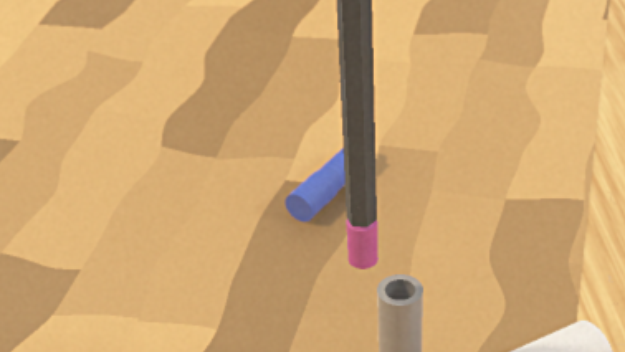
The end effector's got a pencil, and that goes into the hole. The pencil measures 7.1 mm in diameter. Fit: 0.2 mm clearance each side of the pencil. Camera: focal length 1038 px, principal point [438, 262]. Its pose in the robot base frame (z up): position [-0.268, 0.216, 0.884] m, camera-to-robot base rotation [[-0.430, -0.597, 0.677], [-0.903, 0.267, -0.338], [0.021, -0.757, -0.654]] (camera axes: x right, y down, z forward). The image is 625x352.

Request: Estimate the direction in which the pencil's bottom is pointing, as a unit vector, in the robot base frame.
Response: [0.00, 0.00, -1.00]
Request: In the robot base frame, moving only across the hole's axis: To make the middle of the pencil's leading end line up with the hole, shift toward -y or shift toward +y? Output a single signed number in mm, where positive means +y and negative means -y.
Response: -8.3
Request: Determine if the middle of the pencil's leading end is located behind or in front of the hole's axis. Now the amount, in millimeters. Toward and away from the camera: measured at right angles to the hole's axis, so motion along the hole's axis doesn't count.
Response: In front, 0.8 mm
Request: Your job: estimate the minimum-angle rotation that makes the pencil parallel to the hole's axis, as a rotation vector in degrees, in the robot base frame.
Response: [0, 0, 0]
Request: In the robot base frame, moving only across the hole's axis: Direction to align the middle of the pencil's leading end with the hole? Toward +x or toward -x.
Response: -x
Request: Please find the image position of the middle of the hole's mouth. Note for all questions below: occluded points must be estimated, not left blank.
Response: [400, 289]
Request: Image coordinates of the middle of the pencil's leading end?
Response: [363, 262]
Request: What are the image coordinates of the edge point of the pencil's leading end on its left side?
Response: [352, 262]
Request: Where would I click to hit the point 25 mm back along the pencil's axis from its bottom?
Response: [360, 176]
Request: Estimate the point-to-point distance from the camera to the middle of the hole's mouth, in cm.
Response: 25.2 cm
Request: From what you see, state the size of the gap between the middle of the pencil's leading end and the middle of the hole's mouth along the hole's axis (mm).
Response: 9.7 mm
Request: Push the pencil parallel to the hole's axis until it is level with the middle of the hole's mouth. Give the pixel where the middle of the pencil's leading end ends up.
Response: [364, 292]
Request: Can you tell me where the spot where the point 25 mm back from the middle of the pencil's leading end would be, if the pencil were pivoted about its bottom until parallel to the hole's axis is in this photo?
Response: [360, 176]
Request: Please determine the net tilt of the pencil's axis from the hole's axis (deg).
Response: 0°
